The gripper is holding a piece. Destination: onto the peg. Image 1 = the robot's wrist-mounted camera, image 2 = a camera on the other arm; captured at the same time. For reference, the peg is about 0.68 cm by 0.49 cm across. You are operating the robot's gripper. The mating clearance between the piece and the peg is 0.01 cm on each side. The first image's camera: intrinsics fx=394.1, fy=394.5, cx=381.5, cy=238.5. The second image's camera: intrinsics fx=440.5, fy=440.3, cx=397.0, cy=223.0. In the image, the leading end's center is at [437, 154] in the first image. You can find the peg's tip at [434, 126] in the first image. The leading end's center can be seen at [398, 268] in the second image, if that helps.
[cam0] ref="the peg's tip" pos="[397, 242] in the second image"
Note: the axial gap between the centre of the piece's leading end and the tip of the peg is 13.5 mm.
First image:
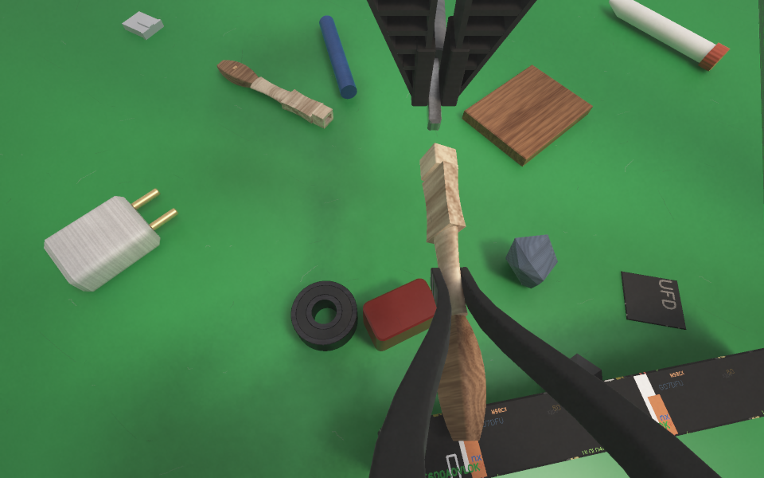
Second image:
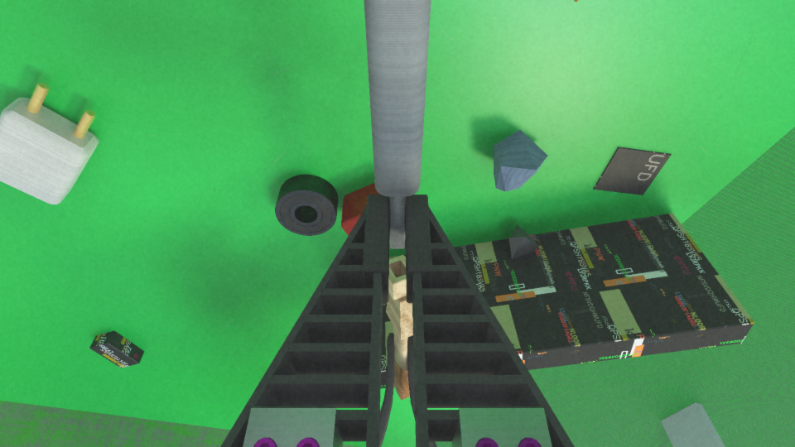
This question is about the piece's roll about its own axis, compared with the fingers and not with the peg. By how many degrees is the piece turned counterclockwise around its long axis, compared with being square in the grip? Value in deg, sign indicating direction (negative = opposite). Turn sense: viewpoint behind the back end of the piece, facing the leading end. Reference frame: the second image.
-25
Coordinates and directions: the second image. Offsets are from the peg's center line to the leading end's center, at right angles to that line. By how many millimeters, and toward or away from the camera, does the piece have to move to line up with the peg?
2 mm away from the camera.
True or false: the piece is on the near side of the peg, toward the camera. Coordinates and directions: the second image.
True
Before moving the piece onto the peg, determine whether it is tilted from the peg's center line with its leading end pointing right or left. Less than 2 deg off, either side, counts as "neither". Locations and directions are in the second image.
neither
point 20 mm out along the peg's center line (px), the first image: [436, 173]
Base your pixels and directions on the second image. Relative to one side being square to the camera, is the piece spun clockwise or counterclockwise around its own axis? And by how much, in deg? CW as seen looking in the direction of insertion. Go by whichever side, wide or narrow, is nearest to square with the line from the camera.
24 deg clockwise
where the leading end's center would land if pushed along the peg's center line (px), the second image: [398, 247]
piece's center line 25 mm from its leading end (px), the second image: [399, 310]
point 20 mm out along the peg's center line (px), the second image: [397, 272]
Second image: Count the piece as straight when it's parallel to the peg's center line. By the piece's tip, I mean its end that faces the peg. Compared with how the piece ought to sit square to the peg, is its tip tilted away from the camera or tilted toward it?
Away from the camera
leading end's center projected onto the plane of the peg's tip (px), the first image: [436, 123]
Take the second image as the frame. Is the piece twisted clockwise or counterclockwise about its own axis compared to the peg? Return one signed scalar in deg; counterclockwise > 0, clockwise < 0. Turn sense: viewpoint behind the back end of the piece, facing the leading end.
-25
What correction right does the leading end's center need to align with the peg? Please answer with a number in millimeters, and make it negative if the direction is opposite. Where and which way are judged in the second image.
0
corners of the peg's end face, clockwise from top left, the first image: [430, 122], [440, 122], [438, 131], [428, 131]
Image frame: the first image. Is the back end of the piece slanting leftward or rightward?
It slants rightward.
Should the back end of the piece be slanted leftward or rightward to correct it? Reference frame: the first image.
It should be slanted leftward.
